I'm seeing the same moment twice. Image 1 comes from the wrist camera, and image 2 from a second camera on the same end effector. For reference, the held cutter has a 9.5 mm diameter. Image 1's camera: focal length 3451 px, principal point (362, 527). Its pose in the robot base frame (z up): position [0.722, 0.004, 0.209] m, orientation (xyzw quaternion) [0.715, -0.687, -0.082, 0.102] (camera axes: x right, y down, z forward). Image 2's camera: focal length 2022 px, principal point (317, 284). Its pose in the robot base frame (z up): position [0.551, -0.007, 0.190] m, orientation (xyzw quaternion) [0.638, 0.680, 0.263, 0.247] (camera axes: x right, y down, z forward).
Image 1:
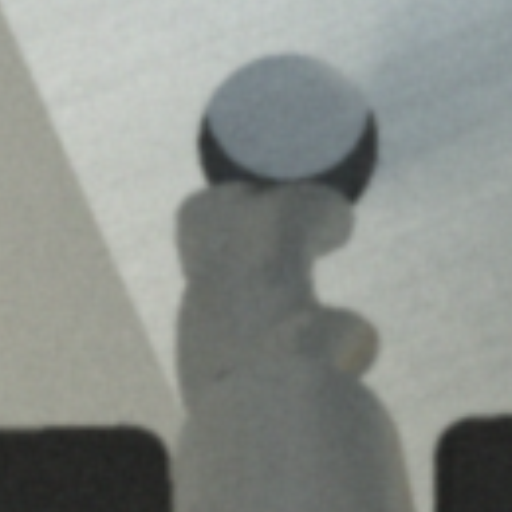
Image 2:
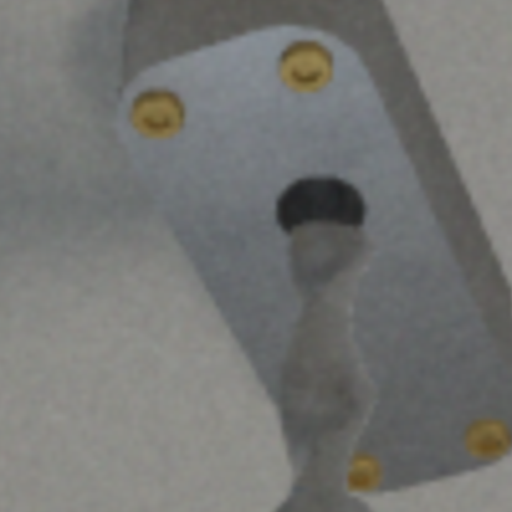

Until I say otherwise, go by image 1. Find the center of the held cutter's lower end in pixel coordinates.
(264, 222)
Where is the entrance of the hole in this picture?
(288, 144)
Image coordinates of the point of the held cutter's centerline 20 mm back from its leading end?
(274, 322)
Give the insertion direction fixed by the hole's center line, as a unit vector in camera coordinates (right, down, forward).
[-0.02, -0.26, 0.97]
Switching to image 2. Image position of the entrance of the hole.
(320, 210)
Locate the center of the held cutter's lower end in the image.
(333, 239)
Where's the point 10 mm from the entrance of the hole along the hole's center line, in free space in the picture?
(320, 272)
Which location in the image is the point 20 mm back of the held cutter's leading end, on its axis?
(329, 362)
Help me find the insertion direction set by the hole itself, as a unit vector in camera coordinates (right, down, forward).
[0.00, -0.67, 0.74]
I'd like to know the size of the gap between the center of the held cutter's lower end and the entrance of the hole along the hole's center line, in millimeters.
8.0 mm
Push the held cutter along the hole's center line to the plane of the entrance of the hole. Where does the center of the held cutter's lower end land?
(332, 190)
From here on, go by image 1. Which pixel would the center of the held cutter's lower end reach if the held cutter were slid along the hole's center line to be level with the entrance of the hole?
(265, 197)
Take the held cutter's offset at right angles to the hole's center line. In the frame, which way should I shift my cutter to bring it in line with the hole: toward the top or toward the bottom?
top
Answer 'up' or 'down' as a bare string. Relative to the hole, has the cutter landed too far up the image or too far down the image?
down
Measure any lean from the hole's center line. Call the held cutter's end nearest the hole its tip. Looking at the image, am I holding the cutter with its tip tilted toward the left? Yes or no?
Yes
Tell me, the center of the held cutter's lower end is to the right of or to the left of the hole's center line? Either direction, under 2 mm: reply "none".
none
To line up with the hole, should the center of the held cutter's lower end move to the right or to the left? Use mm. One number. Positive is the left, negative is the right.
-1.3
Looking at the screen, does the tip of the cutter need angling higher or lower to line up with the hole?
Lower
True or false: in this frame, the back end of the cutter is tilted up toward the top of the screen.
False
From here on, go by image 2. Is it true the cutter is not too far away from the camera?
Yes
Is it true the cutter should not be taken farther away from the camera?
No
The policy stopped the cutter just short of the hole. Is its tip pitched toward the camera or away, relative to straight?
Its tip is pitched away from the camera.
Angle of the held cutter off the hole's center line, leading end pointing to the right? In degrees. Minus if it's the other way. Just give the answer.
+1
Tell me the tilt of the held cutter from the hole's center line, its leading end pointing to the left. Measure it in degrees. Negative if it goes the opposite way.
-1
